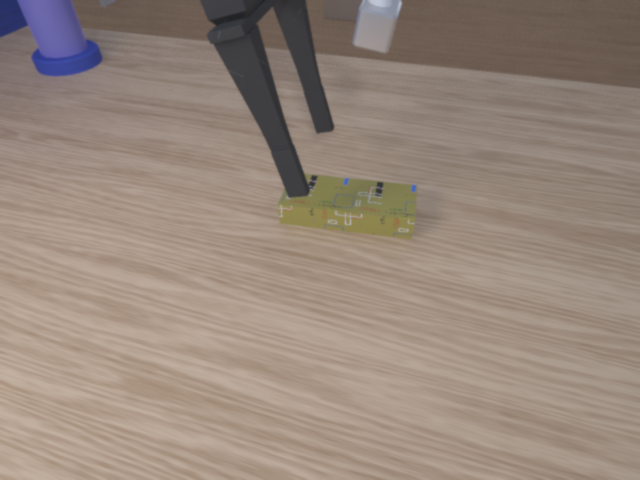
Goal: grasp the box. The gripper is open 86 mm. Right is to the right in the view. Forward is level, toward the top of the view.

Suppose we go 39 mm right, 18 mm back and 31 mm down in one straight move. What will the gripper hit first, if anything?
Nothing
